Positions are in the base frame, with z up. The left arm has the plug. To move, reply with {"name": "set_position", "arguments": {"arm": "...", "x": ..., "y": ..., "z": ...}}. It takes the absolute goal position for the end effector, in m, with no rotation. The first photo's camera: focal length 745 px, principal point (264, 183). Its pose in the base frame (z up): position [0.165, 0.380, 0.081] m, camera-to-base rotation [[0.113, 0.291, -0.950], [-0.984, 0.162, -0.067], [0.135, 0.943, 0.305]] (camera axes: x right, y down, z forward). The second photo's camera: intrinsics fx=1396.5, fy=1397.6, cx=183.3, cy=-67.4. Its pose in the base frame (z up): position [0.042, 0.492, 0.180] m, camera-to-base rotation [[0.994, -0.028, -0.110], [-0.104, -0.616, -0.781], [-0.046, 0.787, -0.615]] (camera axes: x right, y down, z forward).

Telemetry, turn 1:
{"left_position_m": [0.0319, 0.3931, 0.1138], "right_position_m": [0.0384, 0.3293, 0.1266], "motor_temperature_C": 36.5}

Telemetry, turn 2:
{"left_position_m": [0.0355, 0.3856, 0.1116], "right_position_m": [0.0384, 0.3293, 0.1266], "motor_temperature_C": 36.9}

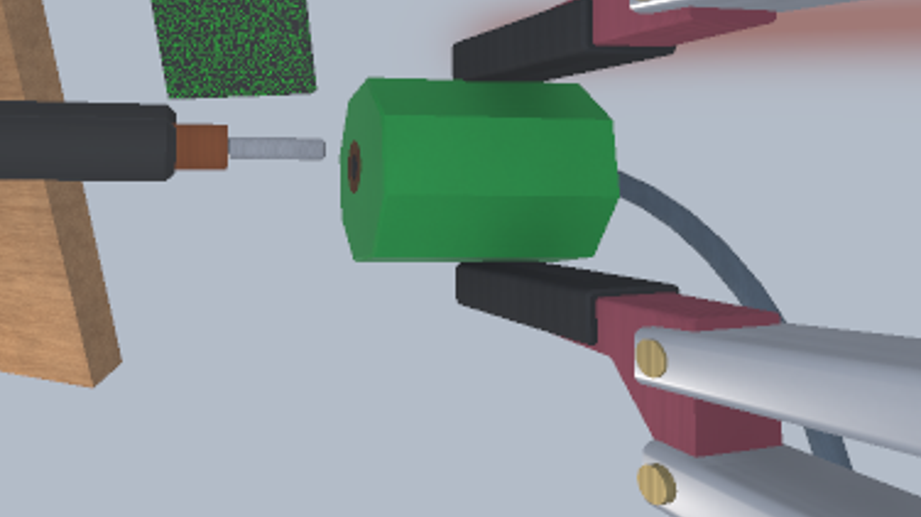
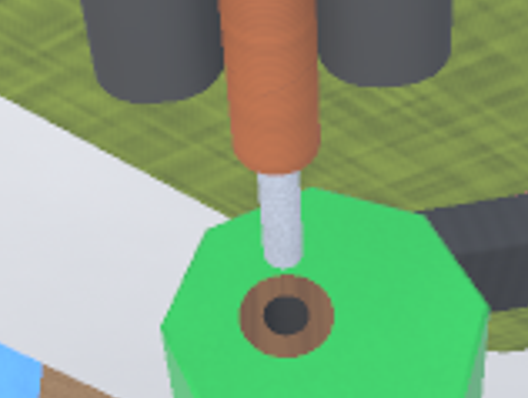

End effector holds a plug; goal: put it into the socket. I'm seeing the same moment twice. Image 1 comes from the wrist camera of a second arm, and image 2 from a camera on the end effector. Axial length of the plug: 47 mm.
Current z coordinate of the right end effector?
0.1266

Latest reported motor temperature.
36.9 C

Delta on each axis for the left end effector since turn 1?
[0.0036, -0.0075, -0.0022]

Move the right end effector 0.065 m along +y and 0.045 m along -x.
{"name": "set_position", "arguments": {"arm": "right", "x": -0.0066, "y": 0.3943, "z": 0.1266}}
